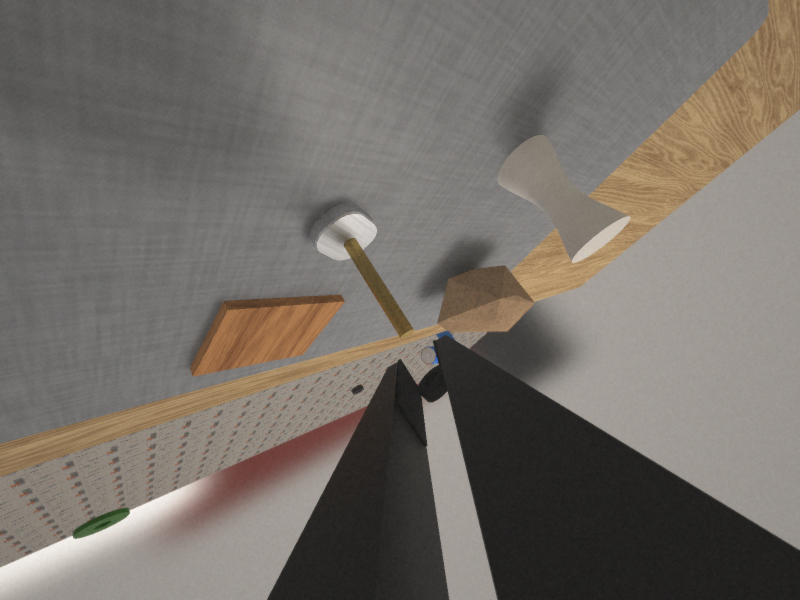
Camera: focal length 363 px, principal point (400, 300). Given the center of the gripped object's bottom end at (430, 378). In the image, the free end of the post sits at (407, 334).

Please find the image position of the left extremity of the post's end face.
(400, 338)

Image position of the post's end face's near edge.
(406, 332)

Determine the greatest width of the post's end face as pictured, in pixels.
16 px

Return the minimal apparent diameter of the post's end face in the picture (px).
5 px

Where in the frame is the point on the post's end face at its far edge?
(408, 336)

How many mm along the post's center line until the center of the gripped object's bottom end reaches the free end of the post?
21.4 mm

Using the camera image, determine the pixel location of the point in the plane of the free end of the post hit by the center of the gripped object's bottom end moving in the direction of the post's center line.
(401, 331)

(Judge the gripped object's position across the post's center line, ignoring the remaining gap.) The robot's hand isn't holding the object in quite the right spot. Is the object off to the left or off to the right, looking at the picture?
It's off to the left.

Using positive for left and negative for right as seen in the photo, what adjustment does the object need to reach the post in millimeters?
-1.5 mm

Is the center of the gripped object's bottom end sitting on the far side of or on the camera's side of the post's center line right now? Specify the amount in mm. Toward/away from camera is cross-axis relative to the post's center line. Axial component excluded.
Camera's side, 7.5 mm

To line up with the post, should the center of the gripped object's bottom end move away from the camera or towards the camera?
Away

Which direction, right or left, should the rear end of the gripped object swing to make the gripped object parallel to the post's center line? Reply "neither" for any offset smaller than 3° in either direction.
Left

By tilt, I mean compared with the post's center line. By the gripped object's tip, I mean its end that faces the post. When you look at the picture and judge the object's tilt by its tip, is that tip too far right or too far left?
The tip is too far left.

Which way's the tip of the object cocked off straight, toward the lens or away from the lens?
Toward
